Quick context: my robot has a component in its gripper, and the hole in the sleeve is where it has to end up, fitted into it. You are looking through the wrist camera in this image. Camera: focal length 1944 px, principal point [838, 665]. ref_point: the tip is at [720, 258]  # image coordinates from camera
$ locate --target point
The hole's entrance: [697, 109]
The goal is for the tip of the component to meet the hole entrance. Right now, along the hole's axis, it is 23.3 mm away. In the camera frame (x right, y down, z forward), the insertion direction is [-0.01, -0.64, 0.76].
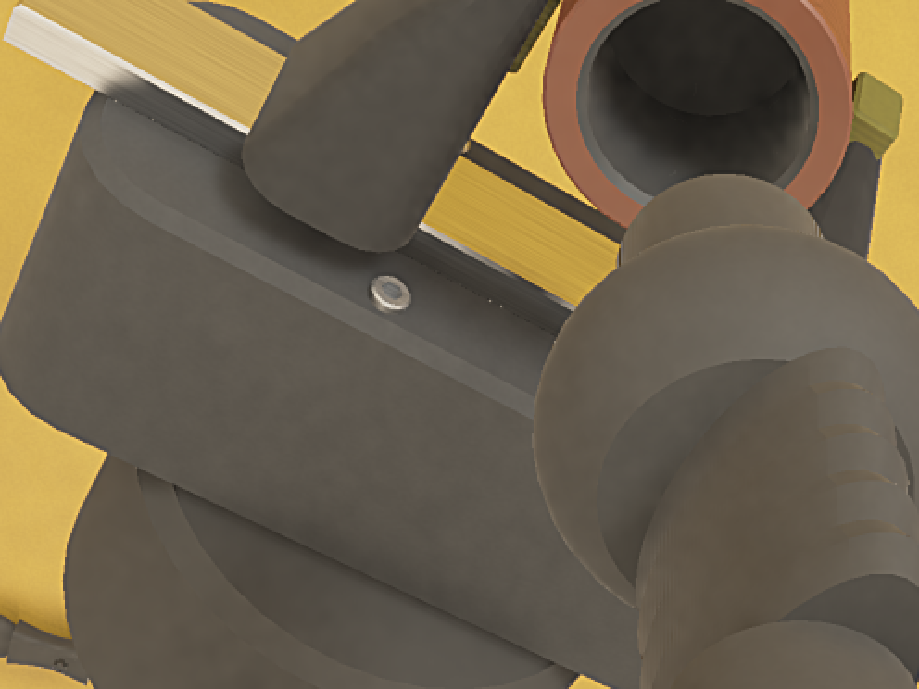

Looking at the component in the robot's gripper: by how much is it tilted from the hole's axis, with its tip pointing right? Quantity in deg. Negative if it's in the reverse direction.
-5
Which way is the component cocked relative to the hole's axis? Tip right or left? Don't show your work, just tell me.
Left
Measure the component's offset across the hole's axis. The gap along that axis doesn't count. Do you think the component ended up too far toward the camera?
No
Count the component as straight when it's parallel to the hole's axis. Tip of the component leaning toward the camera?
No
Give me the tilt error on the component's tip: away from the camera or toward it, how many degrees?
Away from the camera, 4°
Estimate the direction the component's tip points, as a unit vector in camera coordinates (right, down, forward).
[-0.11, -0.59, 0.80]
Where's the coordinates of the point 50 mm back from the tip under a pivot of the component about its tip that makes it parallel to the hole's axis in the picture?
[696, 566]
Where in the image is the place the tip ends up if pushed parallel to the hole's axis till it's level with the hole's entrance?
[729, 153]
